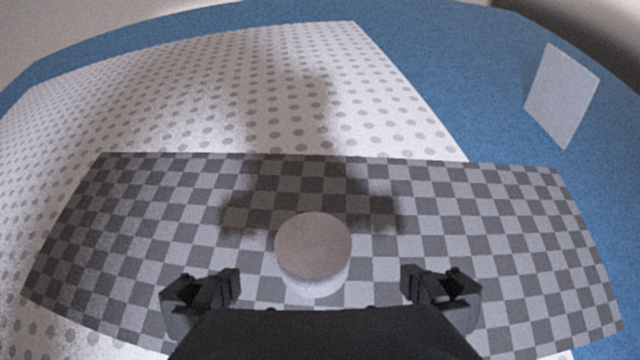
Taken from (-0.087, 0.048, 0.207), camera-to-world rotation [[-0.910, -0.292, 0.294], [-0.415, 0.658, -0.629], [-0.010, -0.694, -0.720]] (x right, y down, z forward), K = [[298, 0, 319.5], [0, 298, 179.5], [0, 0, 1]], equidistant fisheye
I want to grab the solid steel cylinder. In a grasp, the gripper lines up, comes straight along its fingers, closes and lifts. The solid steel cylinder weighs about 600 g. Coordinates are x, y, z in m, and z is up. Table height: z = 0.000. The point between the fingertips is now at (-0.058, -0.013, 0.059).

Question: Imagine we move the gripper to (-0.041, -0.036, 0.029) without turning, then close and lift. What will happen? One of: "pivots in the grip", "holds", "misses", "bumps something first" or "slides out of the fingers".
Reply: holds

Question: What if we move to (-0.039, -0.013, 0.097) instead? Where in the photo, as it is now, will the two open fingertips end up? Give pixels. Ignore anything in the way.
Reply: (190, 228) and (377, 226)

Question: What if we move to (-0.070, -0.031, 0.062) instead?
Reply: (273, 261) and (427, 255)
